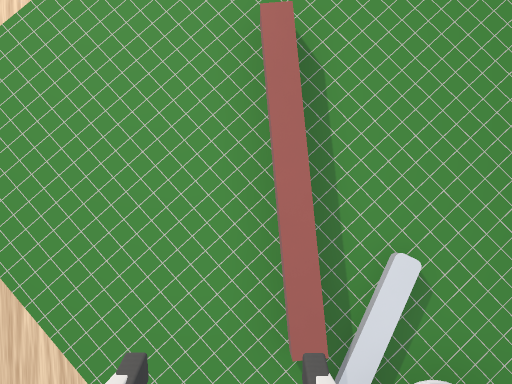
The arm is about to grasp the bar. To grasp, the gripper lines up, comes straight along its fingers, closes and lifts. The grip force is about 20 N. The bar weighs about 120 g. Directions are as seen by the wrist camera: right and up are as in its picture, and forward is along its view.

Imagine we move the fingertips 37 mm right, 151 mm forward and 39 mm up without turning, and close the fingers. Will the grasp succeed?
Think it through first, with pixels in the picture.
Open fingertips: (261, 213) and (332, 213)
Their height above the table: 13 mm
Way in: clear.
The fingers overlap it by 16 mm from their tips.
Width at the pads: 22 mm
Once gripped, the pads press on it head-on.
Weight: about 120 g
Center of mass: (291, 174)
The pads can hold that.
Answer: Yes.

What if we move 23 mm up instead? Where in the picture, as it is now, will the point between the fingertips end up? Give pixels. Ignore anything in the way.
(225, 290)

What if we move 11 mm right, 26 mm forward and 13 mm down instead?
(259, 373)

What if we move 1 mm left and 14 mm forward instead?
(225, 349)

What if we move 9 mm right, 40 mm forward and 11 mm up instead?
(255, 297)

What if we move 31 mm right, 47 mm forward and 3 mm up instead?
(307, 311)
